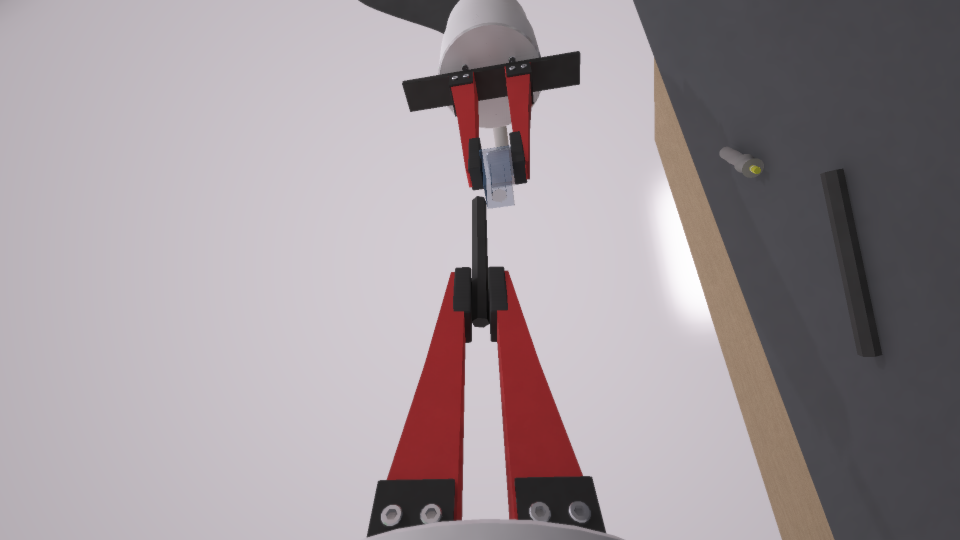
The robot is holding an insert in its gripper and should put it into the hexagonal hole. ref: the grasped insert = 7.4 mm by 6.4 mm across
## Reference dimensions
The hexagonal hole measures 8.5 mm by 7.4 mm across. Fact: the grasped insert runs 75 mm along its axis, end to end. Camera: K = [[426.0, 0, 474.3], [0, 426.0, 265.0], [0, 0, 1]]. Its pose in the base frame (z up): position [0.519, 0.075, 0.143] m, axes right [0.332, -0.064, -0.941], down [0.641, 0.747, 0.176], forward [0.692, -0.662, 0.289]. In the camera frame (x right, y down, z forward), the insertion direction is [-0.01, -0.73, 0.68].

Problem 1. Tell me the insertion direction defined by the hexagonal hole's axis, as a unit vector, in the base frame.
[0.00, -1.00, 0.08]

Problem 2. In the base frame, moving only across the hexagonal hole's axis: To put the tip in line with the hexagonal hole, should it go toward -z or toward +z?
-z

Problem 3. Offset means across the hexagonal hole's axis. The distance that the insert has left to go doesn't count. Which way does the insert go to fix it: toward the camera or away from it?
Toward the camera, 1.3 mm.

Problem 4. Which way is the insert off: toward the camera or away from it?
Away from the camera, 1.3 mm.

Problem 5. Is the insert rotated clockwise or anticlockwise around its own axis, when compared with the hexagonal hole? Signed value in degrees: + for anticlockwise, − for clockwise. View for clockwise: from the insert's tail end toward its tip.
9

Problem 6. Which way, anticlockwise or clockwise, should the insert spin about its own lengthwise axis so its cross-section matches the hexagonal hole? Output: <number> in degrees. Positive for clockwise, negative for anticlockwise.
9
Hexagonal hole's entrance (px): (499, 195)
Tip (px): (479, 201)
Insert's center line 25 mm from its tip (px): (479, 235)
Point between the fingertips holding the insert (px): (479, 281)
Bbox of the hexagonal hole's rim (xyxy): [491, 189, 506, 202]
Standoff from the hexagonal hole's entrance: 1.8 mm
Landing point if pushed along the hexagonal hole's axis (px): (479, 198)
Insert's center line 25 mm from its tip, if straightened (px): (480, 234)
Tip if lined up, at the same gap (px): (499, 198)
